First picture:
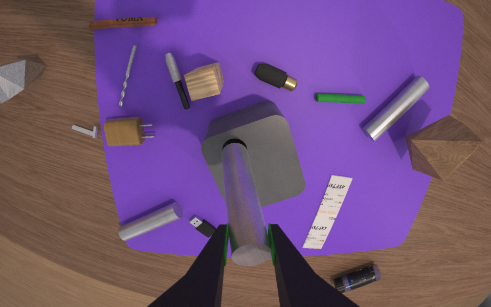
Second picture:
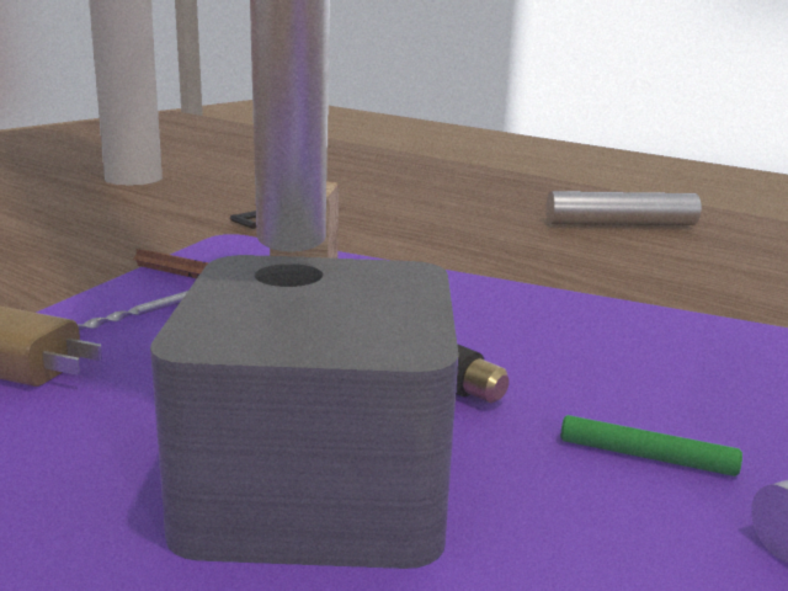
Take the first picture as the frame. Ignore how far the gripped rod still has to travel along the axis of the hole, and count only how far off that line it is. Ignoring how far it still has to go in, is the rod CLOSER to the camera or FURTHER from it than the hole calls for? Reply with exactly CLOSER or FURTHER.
CLOSER
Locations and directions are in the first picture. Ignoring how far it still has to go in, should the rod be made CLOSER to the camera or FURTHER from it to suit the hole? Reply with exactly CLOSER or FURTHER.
FURTHER
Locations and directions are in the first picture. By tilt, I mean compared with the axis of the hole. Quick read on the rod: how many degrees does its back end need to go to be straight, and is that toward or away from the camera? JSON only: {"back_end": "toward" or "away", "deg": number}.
{"back_end": "toward", "deg": 9}
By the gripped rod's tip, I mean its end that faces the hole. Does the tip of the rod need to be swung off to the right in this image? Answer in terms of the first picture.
Yes.
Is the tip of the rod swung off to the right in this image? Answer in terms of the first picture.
No.
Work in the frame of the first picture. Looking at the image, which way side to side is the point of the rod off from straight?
Left
